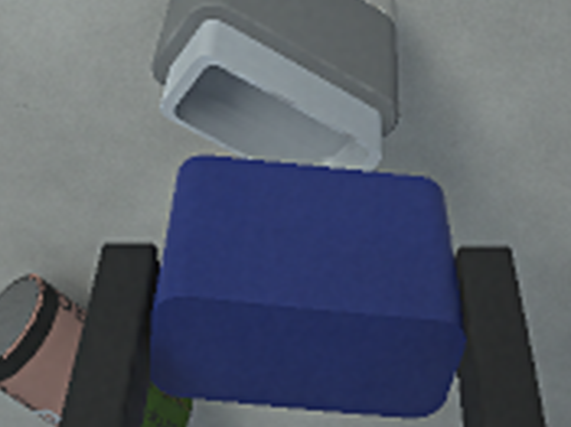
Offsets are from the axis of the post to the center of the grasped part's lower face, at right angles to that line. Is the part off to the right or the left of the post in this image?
The right
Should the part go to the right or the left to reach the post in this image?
The left
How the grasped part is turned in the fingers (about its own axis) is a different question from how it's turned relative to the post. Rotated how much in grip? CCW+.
-7°
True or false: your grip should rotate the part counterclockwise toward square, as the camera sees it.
True
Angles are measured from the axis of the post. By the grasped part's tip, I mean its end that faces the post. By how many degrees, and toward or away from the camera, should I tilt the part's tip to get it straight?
6 degrees, toward the camera.
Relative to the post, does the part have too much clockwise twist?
No.
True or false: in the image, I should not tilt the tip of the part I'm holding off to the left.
True
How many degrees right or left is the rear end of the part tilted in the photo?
2° right.
